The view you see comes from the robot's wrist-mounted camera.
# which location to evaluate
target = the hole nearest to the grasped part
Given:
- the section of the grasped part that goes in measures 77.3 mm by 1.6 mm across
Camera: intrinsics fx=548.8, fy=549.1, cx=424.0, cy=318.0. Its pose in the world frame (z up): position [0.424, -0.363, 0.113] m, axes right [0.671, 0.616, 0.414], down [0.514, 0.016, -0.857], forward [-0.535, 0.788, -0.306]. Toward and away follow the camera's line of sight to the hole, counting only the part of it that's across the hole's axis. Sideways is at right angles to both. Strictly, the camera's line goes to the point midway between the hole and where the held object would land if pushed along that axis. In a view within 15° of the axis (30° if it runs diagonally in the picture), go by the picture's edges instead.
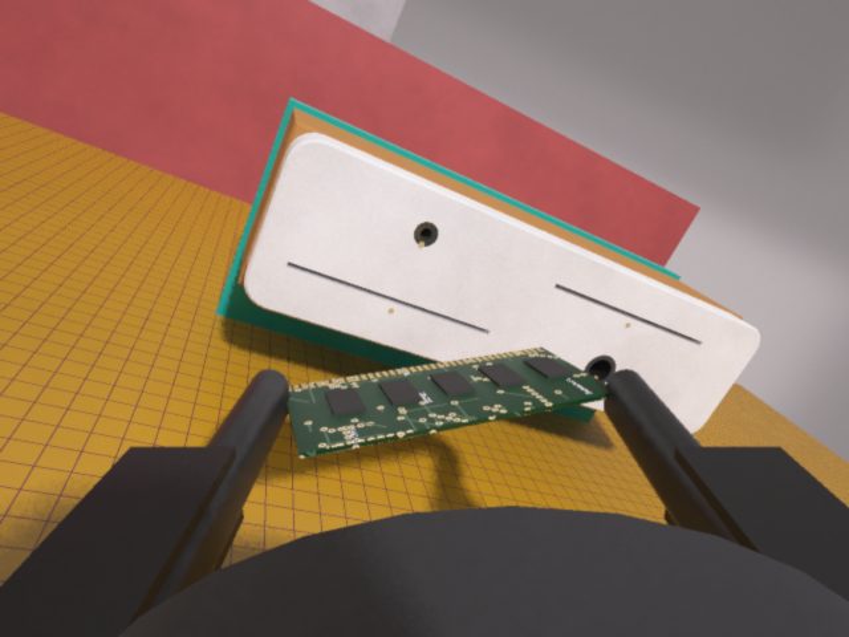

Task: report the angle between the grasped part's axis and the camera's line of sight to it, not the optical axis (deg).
27

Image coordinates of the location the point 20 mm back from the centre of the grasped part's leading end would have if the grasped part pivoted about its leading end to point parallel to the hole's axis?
(439, 407)

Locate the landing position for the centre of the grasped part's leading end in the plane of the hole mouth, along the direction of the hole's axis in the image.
(396, 308)

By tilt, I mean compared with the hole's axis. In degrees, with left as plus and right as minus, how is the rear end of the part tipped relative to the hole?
-9°

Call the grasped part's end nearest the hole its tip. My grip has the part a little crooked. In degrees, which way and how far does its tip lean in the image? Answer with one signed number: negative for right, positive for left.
9°

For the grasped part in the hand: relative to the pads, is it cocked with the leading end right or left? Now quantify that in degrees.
19° left

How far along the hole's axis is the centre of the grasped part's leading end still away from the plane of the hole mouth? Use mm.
41 mm

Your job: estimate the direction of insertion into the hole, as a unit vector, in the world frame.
[-0.84, 0.55, 0.00]

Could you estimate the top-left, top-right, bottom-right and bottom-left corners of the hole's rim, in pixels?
(292, 263), (487, 329), (484, 334), (290, 268)

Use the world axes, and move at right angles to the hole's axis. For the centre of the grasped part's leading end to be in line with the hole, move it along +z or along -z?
+z

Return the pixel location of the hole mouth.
(395, 301)

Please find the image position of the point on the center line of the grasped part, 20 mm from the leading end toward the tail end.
(447, 394)

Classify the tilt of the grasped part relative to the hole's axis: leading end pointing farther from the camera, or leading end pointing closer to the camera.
farther

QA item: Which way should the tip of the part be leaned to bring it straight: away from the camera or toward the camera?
The tip should be leaned 7° toward the camera.

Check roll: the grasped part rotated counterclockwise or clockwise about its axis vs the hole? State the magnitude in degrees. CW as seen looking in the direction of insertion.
24° counterclockwise

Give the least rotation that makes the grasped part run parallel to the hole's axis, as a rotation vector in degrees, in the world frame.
[6, 10, -1]

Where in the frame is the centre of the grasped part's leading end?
(421, 367)

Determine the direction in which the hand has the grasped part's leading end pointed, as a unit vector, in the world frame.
[-0.83, 0.52, -0.20]

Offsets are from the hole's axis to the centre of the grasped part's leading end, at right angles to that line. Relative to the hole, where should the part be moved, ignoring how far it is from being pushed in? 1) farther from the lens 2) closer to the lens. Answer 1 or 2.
2

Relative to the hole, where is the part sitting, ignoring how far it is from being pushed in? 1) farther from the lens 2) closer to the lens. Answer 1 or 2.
1
